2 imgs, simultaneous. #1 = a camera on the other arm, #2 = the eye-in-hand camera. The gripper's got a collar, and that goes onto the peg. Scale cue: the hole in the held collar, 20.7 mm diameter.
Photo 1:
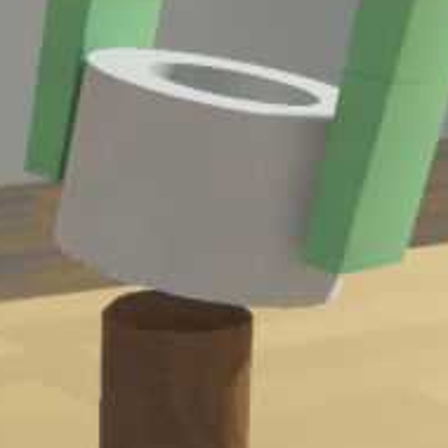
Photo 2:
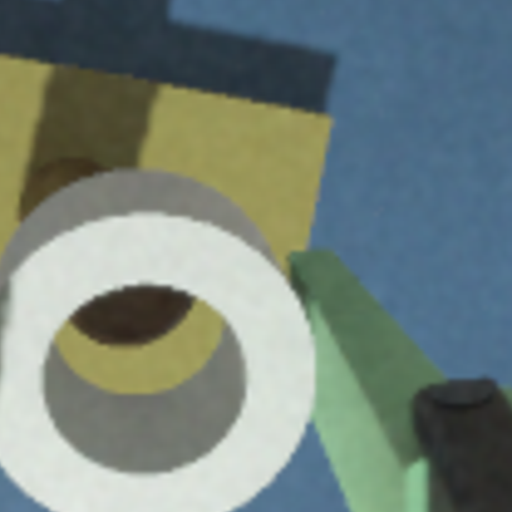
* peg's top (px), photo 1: (177, 303)
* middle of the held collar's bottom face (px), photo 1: (196, 264)
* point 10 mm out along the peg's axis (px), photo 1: (180, 220)
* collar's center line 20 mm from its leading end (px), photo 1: (230, 100)
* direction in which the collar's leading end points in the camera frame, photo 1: [-0.17, 0.93, 0.34]
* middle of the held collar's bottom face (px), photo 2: (137, 313)
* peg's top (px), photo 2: (129, 277)
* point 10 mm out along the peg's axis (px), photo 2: (144, 295)
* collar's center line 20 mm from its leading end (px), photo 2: (144, 375)
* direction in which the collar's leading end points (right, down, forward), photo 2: [-0.02, -0.25, 0.97]
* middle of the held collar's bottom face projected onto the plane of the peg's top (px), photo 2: (131, 305)
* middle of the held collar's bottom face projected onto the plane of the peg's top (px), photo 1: (195, 298)
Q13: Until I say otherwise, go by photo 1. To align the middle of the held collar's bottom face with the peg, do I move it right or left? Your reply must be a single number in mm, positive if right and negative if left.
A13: -2
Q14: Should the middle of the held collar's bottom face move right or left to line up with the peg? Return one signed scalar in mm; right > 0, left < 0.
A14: -2
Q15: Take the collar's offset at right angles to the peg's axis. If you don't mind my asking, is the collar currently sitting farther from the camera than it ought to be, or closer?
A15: farther
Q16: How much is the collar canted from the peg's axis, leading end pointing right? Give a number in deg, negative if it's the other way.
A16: -10
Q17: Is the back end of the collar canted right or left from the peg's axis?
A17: right
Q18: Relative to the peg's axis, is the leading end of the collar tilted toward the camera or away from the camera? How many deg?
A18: away, 1 deg
